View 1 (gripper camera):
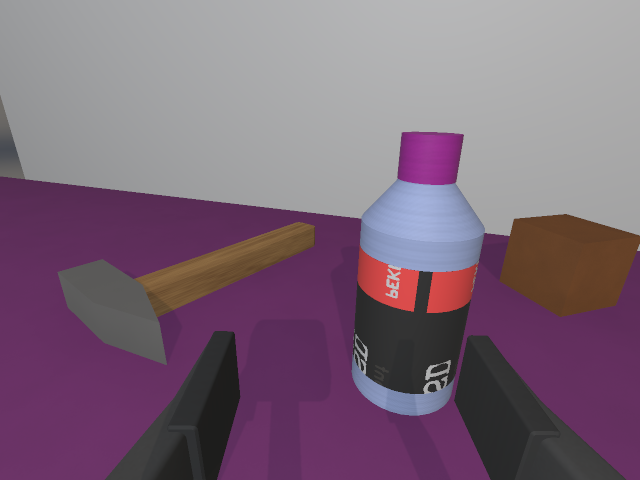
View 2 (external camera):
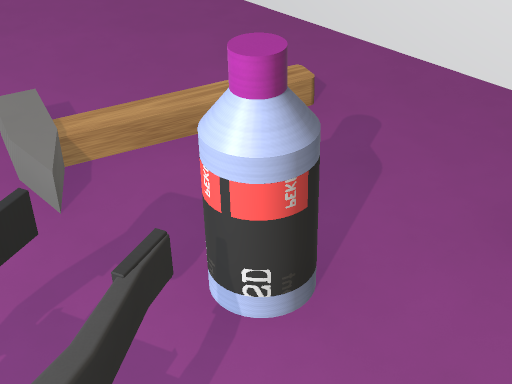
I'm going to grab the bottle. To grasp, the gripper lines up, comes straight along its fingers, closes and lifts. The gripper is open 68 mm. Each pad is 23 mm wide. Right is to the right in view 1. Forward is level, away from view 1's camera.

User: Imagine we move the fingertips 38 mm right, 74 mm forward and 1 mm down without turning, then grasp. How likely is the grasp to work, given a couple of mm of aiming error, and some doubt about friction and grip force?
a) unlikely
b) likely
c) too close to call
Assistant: c
